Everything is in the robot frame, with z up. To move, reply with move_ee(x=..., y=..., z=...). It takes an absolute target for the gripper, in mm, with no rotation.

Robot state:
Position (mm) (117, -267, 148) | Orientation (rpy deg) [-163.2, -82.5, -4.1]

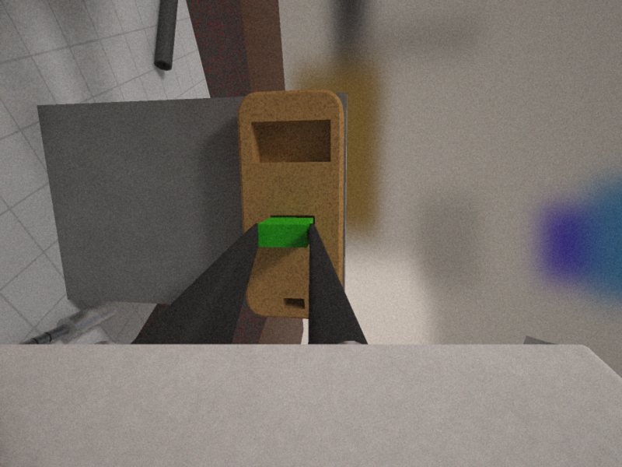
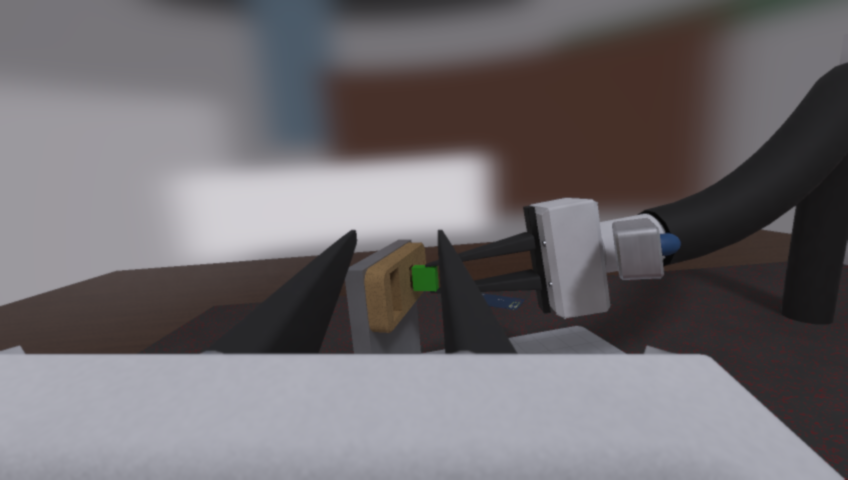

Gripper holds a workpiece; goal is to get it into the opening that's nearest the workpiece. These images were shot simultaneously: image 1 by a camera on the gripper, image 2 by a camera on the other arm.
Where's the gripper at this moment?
(117, -267, 148)

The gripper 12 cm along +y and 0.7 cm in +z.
move_ee(x=117, y=-147, z=155)
